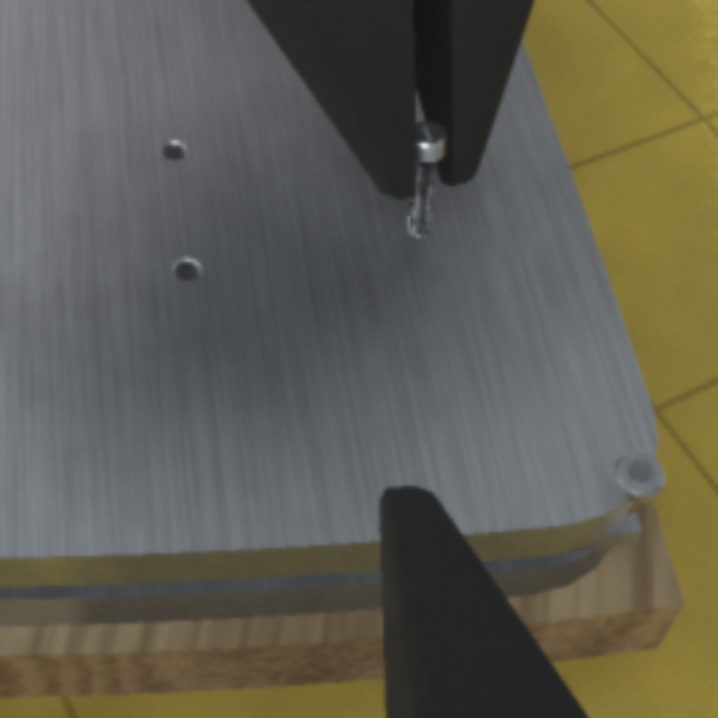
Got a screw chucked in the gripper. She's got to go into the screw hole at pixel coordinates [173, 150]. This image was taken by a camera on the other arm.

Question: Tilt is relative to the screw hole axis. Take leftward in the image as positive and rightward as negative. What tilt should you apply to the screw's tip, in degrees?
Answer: 5°
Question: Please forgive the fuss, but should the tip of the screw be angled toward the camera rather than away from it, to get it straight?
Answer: No
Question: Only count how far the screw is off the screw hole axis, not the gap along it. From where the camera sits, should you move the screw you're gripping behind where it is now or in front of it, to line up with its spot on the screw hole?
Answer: Behind
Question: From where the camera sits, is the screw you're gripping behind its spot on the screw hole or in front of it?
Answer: In front
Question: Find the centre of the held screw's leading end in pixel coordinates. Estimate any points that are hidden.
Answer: [418, 231]
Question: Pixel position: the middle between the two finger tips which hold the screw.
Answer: [429, 189]
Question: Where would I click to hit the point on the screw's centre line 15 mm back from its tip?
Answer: [425, 148]
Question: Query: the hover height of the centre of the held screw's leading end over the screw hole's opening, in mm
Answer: 0.3 mm
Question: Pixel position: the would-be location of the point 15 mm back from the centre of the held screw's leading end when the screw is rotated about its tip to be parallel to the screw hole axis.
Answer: [435, 156]
